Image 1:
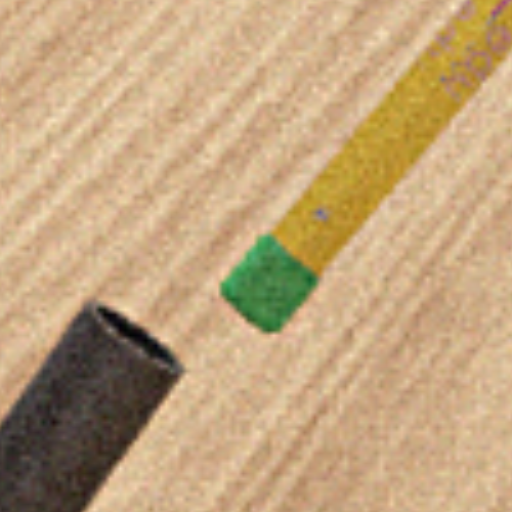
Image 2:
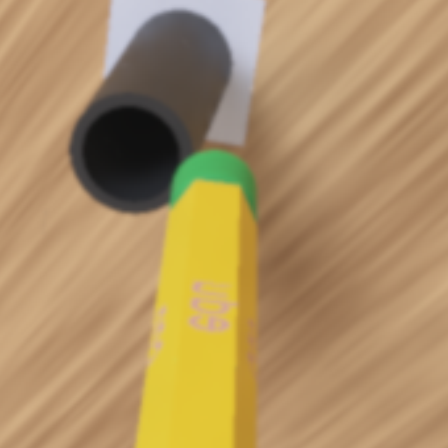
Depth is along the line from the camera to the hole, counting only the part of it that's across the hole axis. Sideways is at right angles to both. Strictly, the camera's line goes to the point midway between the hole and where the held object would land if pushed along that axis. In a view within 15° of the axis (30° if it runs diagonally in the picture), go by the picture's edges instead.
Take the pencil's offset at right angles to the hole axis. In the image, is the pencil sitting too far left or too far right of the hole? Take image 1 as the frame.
Right
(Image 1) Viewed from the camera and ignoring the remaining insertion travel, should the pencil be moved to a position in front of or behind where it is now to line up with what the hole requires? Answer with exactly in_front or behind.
in_front
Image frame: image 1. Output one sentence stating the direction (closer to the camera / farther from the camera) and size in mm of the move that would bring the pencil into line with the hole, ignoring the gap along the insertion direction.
Move it 5.8 mm closer to the camera.
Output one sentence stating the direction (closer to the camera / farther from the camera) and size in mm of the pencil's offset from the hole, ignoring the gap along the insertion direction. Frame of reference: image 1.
The pencil is 5.8 mm farther from the camera.
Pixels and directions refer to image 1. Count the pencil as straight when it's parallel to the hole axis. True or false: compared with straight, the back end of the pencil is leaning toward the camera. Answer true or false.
false
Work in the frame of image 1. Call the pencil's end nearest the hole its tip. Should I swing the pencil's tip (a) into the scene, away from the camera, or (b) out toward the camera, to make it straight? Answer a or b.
a
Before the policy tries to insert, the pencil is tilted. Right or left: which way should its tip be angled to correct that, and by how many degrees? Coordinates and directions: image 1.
Right, 4 degrees
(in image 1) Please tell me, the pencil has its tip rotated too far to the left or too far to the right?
Too far to the left.
